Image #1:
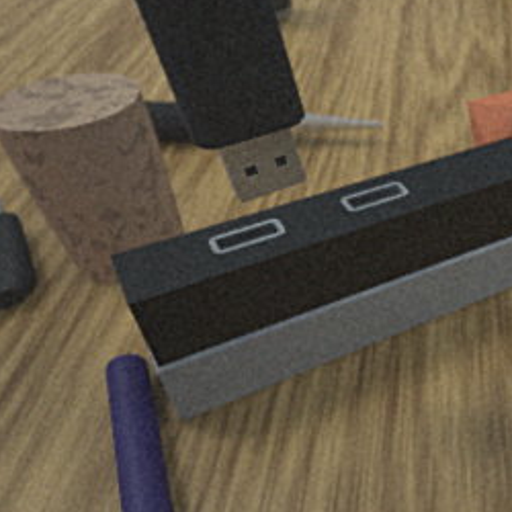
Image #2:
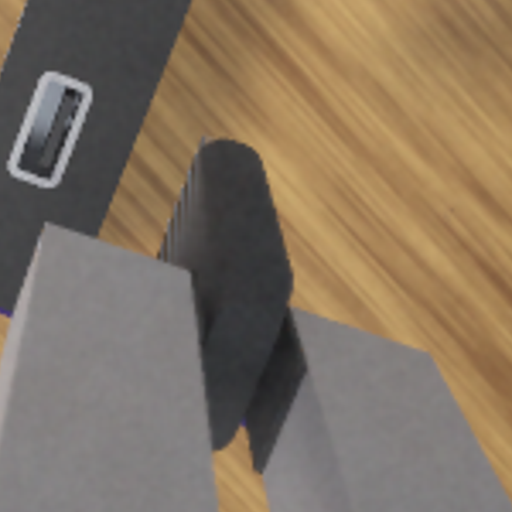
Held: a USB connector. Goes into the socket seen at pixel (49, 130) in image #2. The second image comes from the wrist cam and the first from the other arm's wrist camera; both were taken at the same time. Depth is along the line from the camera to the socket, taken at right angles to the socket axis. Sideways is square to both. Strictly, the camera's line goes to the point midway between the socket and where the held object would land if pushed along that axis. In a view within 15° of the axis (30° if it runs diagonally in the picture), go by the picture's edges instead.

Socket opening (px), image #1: (247,235)
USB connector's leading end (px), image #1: (271,187)
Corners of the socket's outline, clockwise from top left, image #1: (213,240), (273,221), (280,232), (219,251)
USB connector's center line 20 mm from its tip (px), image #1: (236,87)
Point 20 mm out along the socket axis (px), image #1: (219,153)
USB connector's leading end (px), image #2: (202,188)
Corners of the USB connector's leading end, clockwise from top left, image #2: (202,133), (240,146), (202,242), (165,229)
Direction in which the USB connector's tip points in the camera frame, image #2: [0.05, -0.32, 0.95]
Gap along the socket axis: 19.7 mm
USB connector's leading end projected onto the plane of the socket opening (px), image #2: (195,148)
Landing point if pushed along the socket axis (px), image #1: (296,270)

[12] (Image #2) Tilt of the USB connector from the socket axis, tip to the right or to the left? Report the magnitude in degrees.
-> Right, 1°

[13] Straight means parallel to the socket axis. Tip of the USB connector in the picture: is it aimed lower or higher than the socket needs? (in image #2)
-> higher

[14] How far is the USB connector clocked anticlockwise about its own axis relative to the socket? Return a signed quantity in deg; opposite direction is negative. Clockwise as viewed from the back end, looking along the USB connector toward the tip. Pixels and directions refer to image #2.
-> +2

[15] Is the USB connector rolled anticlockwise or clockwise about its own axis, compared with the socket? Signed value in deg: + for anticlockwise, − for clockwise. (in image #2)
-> +2

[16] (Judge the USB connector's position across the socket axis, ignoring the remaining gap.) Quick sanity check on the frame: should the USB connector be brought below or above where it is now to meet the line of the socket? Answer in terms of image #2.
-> Above

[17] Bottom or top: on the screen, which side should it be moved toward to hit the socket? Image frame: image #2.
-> top

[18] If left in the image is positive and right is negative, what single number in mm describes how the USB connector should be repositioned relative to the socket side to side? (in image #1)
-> +6.8 mm

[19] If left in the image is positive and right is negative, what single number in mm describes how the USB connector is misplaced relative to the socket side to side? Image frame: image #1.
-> -6.8 mm
